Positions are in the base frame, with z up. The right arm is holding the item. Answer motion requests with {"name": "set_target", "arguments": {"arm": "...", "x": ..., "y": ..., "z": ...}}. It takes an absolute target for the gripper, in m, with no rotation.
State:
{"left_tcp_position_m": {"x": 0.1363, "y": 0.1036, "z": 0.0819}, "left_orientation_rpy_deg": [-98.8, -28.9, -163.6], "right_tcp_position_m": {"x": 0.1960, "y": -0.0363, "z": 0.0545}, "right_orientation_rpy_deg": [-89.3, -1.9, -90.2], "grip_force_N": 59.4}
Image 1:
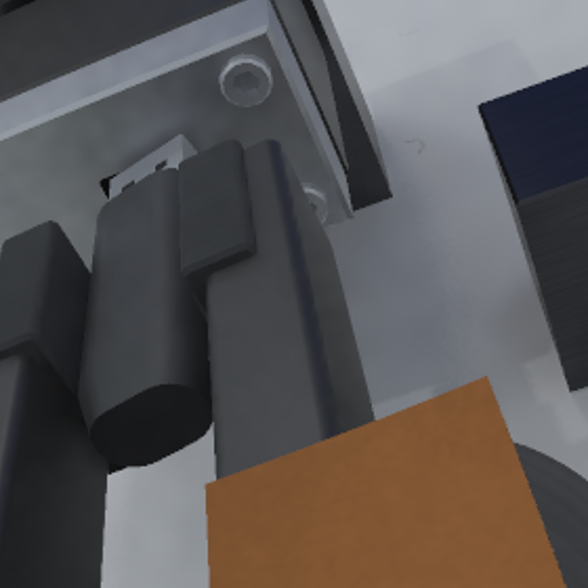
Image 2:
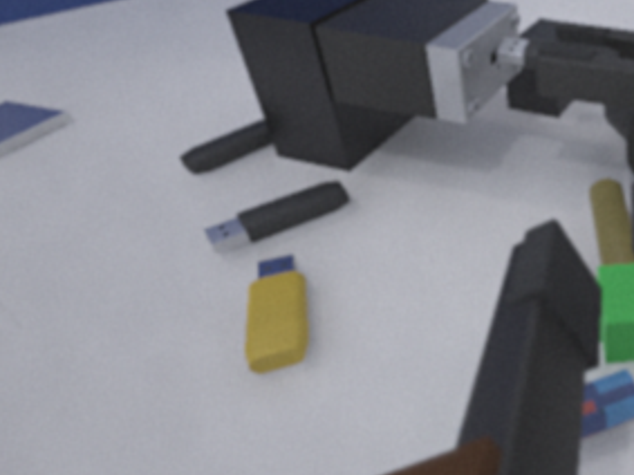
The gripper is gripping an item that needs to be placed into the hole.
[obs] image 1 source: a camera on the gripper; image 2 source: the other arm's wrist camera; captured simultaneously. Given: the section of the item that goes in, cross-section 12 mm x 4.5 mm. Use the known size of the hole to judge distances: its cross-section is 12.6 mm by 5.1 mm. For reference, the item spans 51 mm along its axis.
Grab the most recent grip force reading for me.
59.4 N

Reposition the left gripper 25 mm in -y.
{"name": "set_target", "arguments": {"arm": "left", "x": 0.1363, "y": 0.0786, "z": 0.0819}}
